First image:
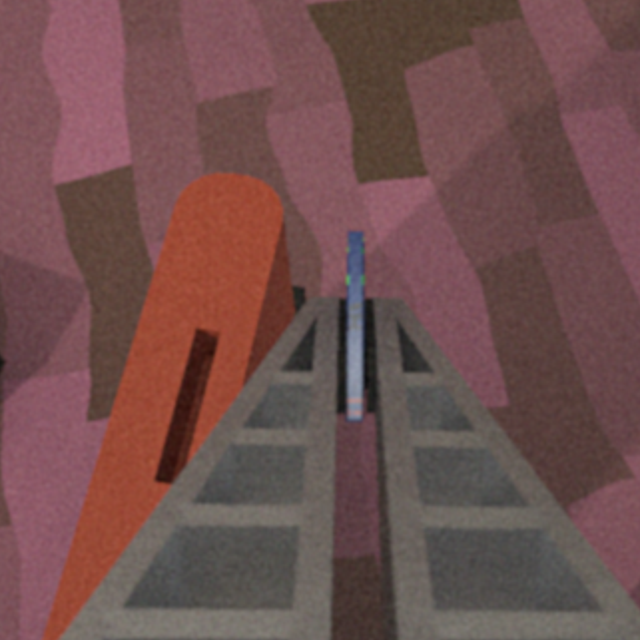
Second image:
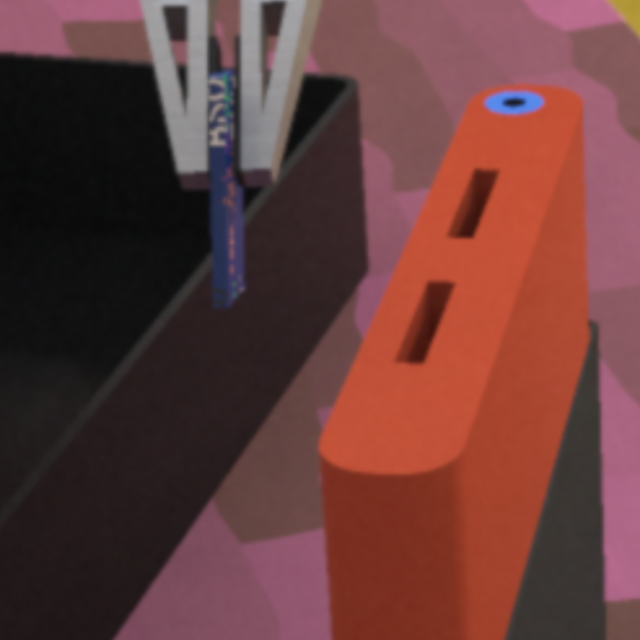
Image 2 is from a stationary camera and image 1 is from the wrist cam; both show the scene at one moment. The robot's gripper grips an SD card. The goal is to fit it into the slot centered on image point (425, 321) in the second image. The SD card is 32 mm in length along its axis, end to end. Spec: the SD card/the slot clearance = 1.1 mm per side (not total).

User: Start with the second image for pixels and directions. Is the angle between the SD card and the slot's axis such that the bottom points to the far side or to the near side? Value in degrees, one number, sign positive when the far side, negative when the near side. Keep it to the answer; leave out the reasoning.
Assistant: -19.8
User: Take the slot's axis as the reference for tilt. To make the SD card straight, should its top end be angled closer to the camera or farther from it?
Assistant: It should be angled closer to the camera.
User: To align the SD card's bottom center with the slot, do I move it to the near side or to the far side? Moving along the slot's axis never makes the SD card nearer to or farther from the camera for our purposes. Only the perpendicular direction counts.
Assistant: Far side
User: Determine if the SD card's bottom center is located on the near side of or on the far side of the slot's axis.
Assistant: Near side
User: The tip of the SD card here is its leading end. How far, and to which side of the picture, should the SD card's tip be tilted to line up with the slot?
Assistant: 2.5° to the right
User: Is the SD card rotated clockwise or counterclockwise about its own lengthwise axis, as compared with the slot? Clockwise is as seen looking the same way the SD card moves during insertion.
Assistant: Counterclockwise
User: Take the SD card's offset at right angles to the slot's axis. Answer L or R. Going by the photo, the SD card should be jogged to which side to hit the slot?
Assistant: R
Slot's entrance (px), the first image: (188, 403)
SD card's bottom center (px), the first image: (358, 334)
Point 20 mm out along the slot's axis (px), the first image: (168, 359)
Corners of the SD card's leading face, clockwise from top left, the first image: (351, 259), (365, 259), (364, 411), (350, 411)
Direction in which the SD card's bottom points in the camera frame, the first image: [0.00, 0.14, 0.99]
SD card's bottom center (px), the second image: (229, 299)
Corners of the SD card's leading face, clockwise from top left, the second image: (229, 289), (244, 289), (228, 308), (213, 309)
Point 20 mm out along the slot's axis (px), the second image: (419, 195)
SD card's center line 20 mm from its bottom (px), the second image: (226, 157)
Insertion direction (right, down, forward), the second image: [0.05, 0.93, 0.36]
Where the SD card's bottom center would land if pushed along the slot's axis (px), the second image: (233, 354)
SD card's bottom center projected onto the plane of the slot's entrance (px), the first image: (357, 354)
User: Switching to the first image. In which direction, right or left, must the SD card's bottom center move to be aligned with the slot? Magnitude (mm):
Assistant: 28.5 mm left
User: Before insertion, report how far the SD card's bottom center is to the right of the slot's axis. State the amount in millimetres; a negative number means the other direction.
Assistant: 28.5
